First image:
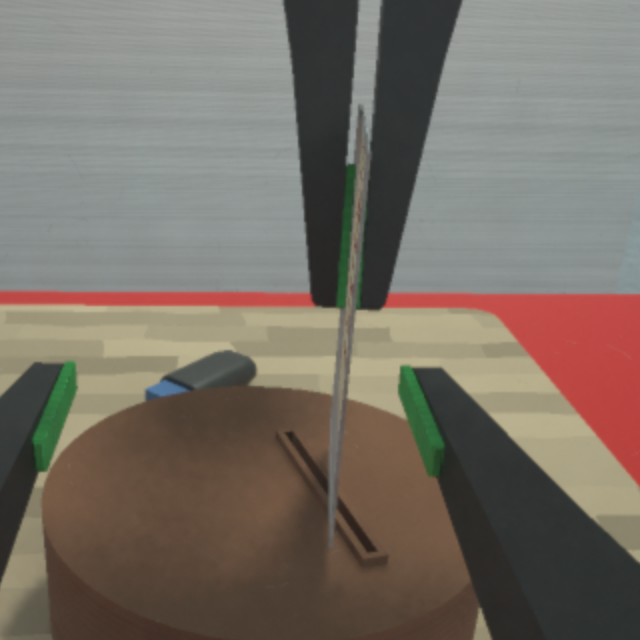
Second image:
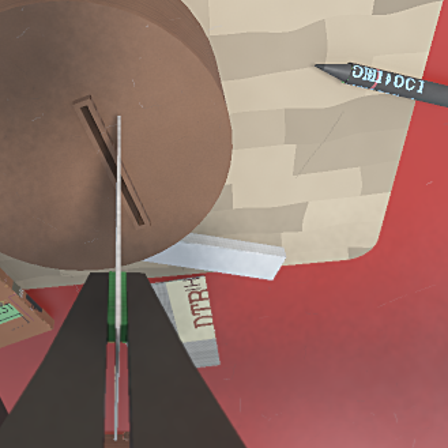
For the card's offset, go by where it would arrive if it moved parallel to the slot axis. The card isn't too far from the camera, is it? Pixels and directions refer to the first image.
No, it isn't.
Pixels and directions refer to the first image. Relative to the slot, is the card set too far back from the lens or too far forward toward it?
Too far forward toward the lens, 2.6 mm.
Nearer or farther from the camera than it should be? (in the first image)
nearer
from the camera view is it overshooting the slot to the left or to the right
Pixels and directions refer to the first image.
to the right
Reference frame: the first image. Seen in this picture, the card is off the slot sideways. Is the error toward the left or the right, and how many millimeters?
Toward the right, 1.1 mm
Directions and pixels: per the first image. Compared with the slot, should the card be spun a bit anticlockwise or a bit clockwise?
anticlockwise
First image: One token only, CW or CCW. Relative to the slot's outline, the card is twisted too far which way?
CW
